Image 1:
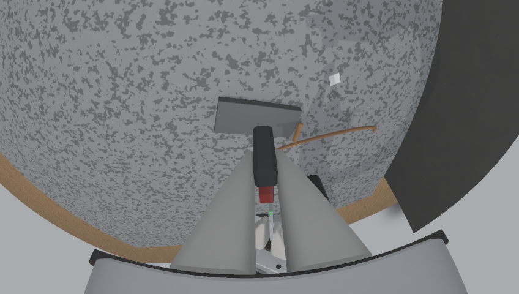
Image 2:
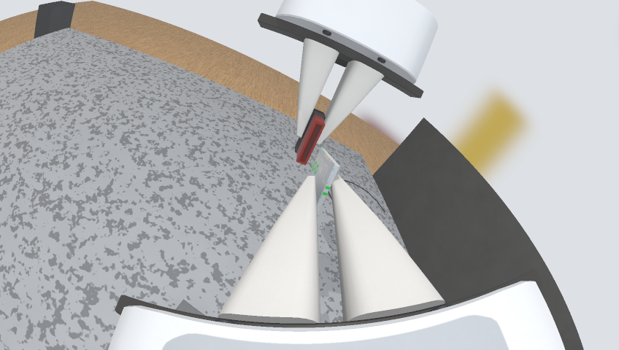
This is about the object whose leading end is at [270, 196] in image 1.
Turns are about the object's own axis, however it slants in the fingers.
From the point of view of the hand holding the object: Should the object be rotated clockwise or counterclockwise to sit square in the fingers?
Counterclockwise

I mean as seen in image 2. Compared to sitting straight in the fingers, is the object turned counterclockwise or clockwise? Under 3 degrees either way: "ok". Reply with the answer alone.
Clockwise

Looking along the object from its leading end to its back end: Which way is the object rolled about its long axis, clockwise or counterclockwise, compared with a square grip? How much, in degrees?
27 degrees counterclockwise

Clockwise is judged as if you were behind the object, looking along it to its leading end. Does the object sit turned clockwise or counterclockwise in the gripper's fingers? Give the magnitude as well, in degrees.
27 degrees clockwise
